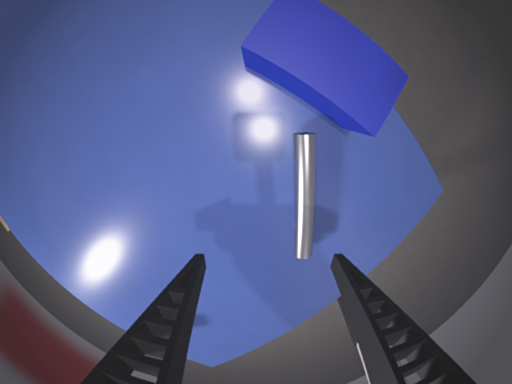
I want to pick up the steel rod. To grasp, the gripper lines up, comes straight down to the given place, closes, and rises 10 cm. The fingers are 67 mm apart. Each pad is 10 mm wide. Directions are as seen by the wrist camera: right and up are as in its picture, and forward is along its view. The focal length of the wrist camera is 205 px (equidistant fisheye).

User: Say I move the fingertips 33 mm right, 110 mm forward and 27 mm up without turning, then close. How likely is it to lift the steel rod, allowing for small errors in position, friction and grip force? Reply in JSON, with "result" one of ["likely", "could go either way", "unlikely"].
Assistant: {"result": "could go either way"}

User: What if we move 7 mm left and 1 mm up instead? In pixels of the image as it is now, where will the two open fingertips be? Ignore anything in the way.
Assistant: (192, 258) and (320, 260)

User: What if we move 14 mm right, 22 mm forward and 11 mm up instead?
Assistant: (235, 232) and (340, 231)
